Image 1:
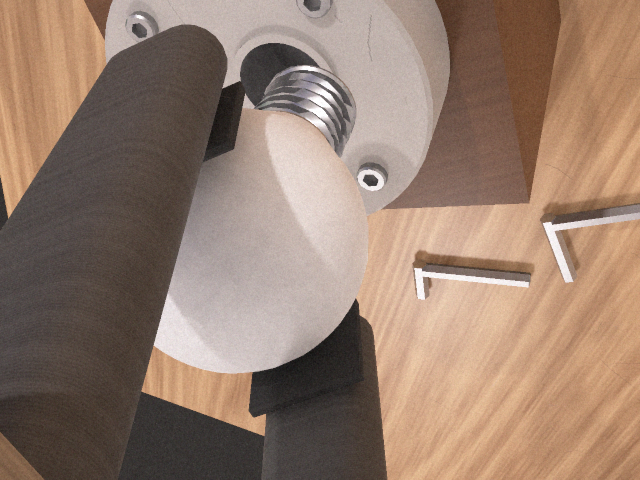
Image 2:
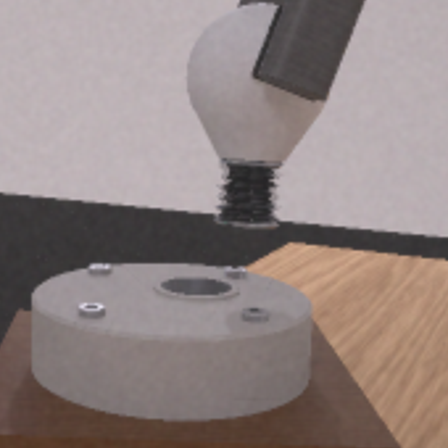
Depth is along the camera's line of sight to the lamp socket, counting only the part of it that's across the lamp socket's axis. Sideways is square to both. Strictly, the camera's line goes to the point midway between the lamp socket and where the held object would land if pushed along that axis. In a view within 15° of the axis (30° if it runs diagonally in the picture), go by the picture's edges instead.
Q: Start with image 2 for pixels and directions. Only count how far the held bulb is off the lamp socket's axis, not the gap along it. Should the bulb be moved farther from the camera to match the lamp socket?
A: No

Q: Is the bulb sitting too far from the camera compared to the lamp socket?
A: Yes

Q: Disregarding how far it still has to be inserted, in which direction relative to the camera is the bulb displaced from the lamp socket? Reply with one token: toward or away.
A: away

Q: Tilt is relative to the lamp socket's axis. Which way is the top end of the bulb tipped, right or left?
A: It's tipped right.

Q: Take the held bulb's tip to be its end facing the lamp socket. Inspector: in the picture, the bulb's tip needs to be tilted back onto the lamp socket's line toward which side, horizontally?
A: Right

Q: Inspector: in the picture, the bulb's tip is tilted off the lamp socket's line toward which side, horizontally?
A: Left

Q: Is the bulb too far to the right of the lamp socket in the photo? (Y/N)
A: Y

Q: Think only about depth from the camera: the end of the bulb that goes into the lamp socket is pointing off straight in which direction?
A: Toward the camera
